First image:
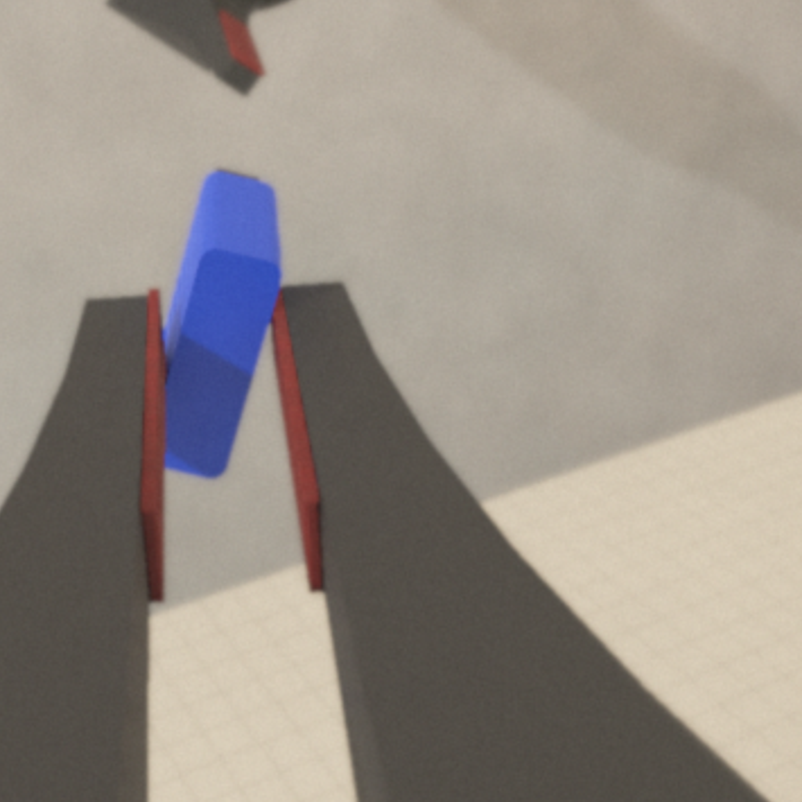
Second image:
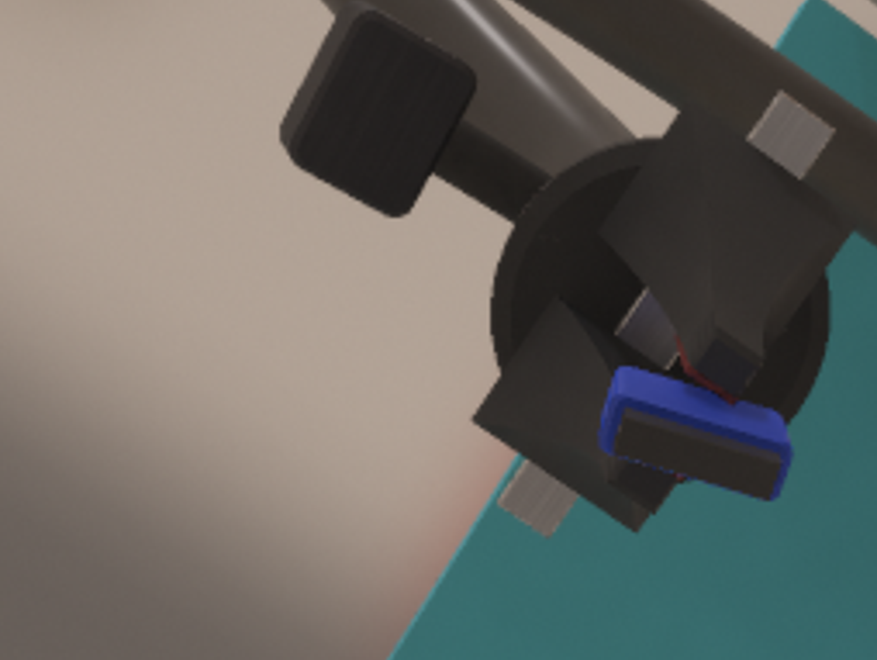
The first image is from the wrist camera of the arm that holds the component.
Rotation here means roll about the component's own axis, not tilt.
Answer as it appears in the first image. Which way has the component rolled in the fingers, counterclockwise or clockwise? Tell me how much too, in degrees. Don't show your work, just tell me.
17.9 degrees clockwise
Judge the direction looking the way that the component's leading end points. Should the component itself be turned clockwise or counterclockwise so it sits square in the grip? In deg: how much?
17.9 degrees counterclockwise
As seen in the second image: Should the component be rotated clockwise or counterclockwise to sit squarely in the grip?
Clockwise
